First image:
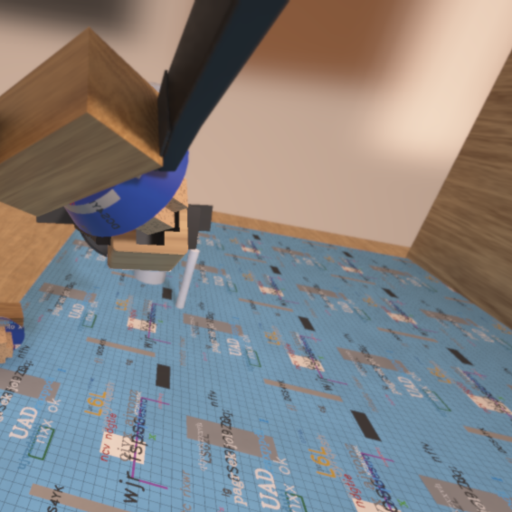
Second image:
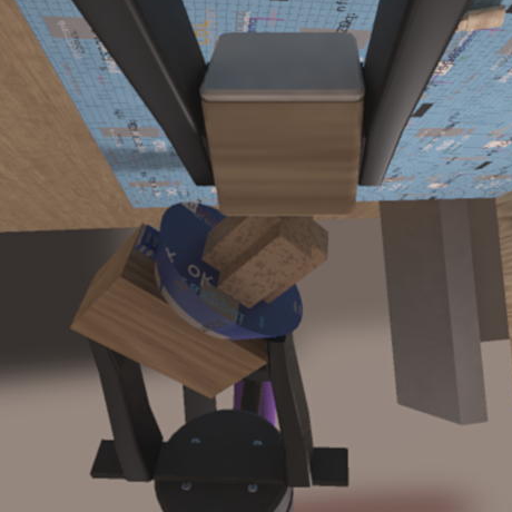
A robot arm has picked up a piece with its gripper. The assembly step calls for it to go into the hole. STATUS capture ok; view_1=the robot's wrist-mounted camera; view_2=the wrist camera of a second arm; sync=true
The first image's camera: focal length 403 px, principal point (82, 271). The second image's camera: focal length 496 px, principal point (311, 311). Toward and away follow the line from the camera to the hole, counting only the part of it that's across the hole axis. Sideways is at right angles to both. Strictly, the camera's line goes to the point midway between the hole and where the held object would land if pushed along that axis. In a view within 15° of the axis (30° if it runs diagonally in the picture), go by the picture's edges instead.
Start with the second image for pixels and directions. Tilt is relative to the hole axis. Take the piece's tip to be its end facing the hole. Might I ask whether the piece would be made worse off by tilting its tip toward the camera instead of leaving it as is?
Yes
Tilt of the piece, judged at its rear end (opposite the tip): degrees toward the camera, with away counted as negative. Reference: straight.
-3.3°
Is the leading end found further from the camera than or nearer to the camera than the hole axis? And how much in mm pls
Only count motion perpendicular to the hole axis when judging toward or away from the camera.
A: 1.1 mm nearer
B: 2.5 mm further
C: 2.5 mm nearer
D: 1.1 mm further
A
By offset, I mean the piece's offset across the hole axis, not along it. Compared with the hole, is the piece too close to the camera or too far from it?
Too close
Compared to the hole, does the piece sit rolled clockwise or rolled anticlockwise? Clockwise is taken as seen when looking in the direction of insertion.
Anticlockwise
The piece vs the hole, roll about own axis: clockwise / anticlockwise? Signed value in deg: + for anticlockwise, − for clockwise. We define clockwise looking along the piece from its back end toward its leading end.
1.6
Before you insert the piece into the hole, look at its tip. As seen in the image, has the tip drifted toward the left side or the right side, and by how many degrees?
The right side, 44.5 degrees
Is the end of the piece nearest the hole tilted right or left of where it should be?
right
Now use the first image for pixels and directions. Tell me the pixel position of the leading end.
(161, 203)
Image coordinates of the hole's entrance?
(150, 217)
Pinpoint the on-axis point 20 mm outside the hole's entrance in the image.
(159, 198)
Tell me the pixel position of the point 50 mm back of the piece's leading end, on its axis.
(83, 156)
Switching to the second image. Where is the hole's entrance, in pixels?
(289, 178)
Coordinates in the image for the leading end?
(298, 219)
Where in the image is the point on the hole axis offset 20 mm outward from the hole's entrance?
(291, 235)
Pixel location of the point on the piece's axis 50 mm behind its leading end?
(199, 301)
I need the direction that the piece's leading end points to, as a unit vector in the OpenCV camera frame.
[0.70, -0.47, -0.53]
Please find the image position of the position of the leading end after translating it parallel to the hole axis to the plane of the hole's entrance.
(297, 180)
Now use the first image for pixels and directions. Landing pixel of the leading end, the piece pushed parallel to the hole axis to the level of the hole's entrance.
(155, 215)
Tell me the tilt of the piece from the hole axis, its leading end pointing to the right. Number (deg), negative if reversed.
39.6
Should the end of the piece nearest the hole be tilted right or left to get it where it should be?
left
